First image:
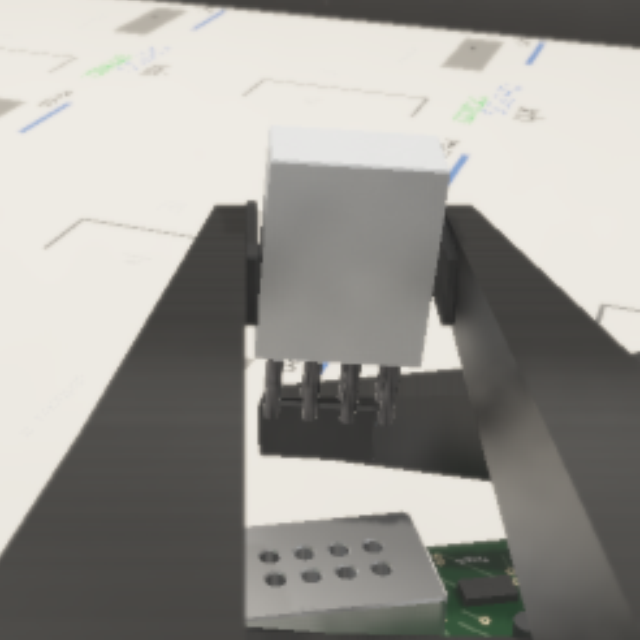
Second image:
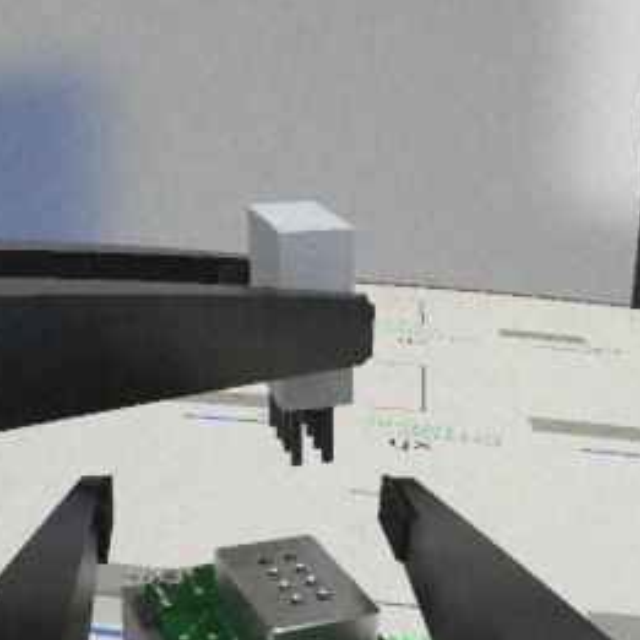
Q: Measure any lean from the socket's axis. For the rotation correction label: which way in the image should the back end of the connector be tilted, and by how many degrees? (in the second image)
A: Right, 2°
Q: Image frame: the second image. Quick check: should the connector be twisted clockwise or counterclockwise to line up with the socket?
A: counterclockwise
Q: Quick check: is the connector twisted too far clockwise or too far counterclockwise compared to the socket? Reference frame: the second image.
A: clockwise
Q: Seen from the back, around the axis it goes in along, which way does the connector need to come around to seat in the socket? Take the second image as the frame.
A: Counterclockwise
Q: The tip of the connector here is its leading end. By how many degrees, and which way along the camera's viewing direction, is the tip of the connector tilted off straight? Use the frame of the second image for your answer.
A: 4° away from the camera
